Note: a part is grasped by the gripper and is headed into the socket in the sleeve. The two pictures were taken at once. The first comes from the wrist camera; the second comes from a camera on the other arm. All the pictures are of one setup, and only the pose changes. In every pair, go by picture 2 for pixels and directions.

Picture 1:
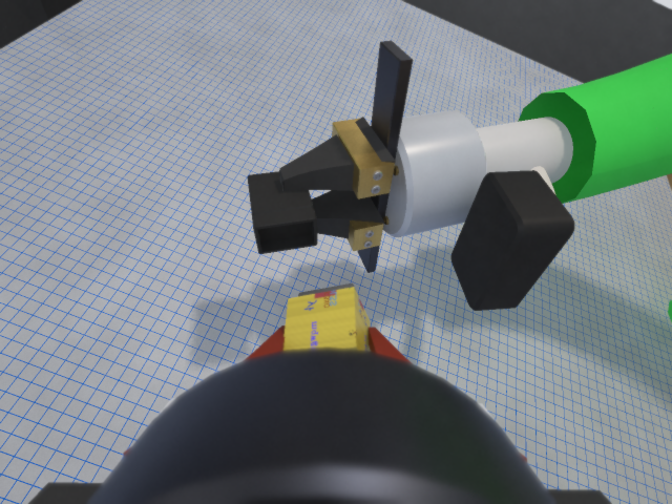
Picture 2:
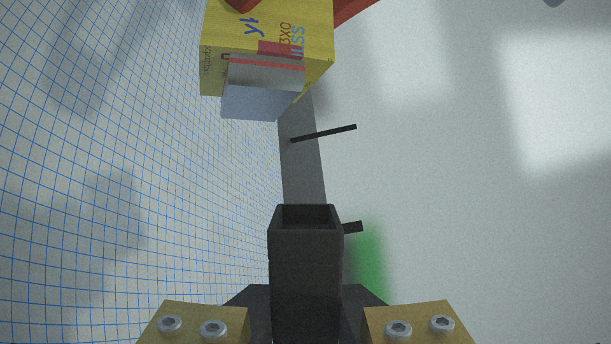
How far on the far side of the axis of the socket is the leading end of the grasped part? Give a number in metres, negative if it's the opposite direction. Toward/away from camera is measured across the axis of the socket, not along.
-0.0137
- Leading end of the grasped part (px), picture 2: (255, 106)
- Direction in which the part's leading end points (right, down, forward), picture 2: [-0.01, 0.99, -0.10]

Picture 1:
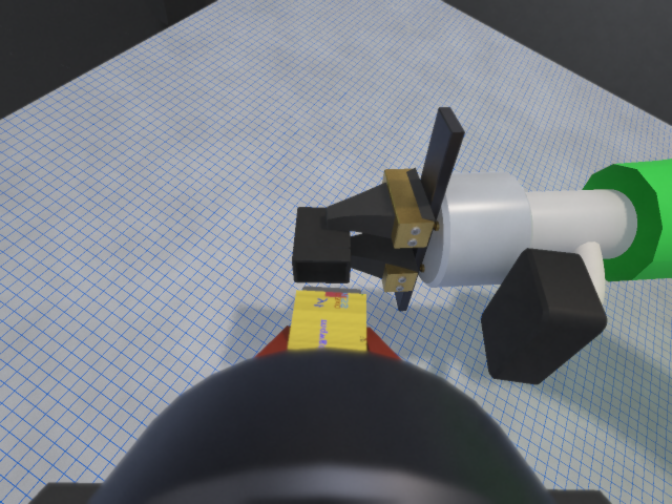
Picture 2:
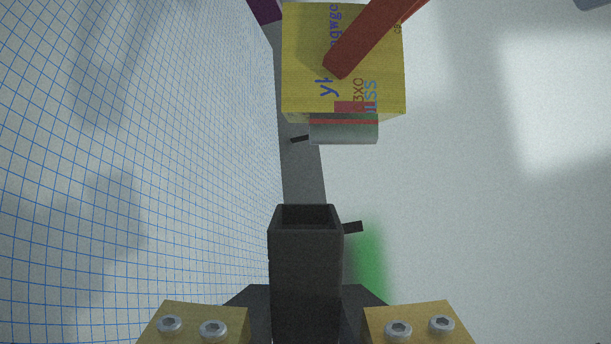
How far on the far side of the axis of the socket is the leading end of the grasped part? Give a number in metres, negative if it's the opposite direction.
-0.0048
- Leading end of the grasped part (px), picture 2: (338, 144)
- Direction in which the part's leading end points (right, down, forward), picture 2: [0.00, 1.00, 0.08]

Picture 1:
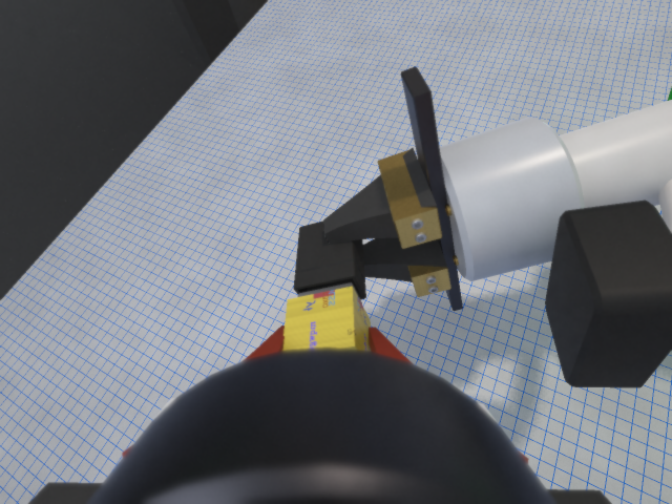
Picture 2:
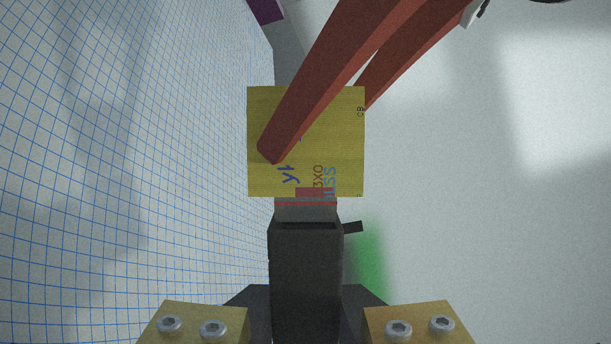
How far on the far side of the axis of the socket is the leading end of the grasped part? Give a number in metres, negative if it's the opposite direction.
0.0000
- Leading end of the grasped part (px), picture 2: (305, 209)
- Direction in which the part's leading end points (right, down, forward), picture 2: [0.00, 0.99, 0.14]

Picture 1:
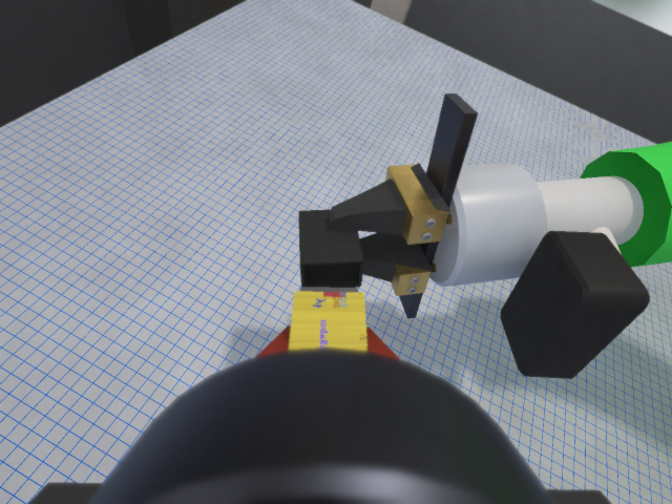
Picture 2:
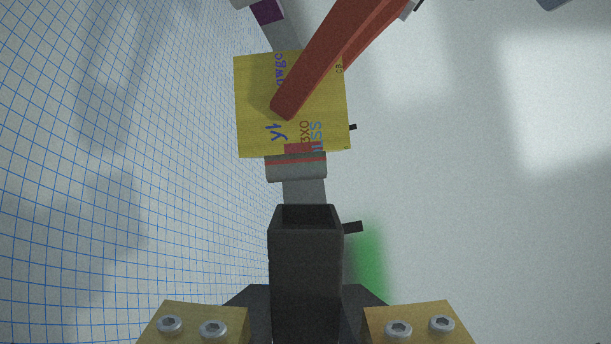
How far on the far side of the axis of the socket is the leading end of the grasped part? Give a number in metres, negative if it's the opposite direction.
0.0022
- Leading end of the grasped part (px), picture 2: (298, 177)
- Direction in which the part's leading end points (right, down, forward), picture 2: [0.08, 1.00, 0.04]
